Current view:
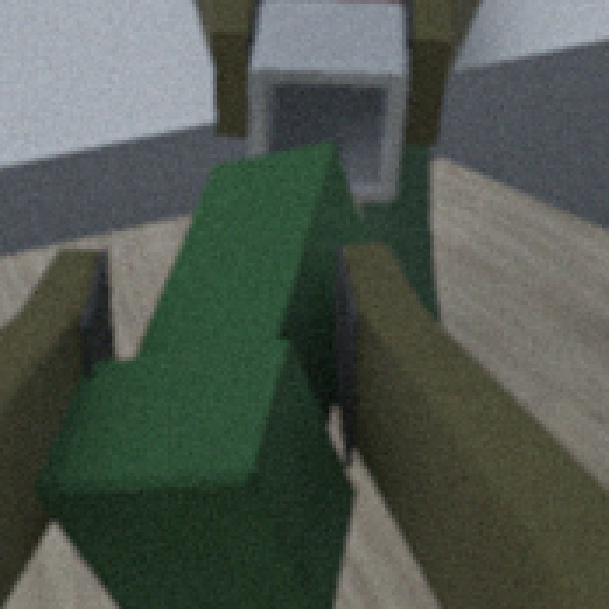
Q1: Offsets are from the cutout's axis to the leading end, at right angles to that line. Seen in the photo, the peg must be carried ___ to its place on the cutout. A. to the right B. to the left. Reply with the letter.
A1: A
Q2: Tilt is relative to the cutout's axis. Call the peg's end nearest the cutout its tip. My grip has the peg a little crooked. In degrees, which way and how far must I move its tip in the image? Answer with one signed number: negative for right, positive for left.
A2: 8°
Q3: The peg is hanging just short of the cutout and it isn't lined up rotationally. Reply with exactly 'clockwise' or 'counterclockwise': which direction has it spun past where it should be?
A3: counterclockwise
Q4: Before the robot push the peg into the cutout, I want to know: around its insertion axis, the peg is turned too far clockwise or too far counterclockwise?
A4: Too far counterclockwise
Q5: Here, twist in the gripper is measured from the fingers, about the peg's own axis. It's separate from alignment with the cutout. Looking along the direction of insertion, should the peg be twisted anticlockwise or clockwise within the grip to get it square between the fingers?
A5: clockwise
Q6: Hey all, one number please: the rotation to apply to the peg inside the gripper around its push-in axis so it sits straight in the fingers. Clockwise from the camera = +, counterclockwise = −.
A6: 20°
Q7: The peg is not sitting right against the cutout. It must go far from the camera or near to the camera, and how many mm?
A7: Far from the camera, by 1 mm.
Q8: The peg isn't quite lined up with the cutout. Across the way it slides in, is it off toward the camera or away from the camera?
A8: toward
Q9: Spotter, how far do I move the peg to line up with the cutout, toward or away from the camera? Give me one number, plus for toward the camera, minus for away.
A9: -1 mm
